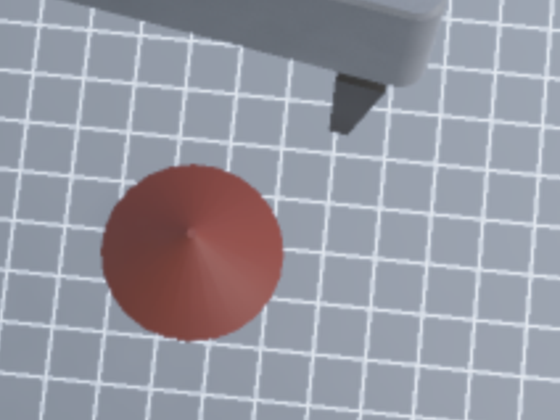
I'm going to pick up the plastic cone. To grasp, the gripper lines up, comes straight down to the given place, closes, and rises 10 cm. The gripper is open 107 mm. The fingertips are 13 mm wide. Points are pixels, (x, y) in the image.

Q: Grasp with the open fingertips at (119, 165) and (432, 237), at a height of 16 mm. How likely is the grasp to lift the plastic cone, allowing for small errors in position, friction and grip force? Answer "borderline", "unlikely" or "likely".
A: unlikely
